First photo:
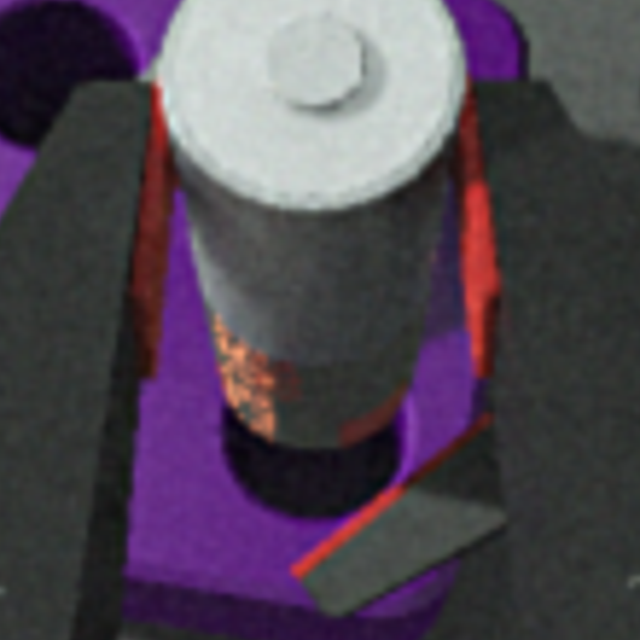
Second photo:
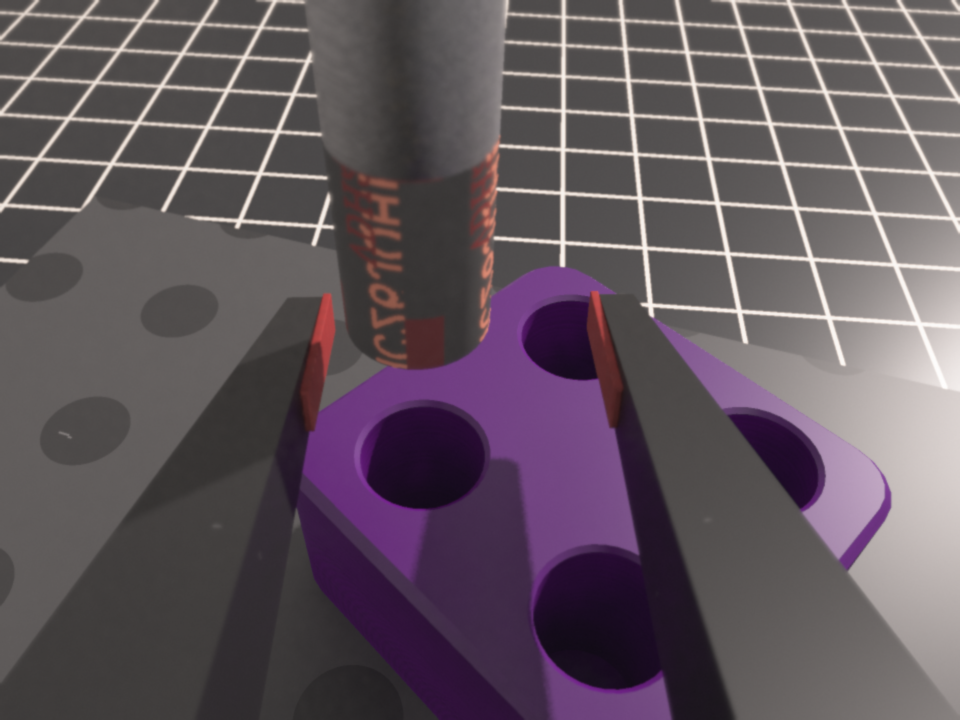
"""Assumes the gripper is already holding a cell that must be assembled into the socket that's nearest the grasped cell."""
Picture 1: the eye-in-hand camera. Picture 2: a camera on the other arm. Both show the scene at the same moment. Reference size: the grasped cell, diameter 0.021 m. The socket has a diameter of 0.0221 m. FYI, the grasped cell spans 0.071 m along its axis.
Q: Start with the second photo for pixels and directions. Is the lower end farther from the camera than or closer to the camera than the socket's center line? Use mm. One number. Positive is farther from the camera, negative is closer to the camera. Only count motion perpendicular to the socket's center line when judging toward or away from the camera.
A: 0.0
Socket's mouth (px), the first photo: (317, 428)
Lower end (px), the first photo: (317, 351)
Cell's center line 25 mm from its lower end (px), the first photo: (316, 275)
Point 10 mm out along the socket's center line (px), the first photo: (317, 407)
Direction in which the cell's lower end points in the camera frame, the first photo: [0.00, 0.35, 0.94]
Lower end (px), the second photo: (417, 318)
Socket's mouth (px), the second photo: (422, 452)
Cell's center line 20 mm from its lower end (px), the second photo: (413, 207)
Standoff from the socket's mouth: 33.2 mm
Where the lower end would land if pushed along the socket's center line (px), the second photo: (422, 452)
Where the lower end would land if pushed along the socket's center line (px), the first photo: (317, 428)
